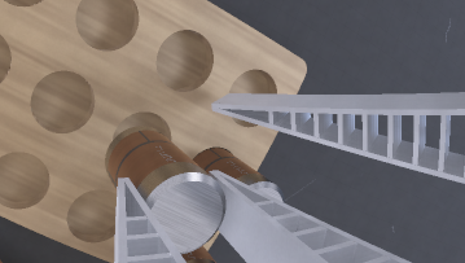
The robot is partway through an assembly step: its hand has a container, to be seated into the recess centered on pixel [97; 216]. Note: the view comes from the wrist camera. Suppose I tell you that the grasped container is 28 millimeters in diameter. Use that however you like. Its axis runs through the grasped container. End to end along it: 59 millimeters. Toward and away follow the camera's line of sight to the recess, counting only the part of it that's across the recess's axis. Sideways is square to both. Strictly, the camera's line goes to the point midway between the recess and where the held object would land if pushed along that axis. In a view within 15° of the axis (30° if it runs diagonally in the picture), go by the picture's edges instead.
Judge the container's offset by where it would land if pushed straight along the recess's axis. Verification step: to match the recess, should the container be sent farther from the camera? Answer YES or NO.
YES

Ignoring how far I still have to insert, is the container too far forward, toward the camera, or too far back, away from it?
It's too far forward.

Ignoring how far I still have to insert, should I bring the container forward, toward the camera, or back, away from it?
I should bring it back.

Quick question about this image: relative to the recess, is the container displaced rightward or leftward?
It's displaced rightward.
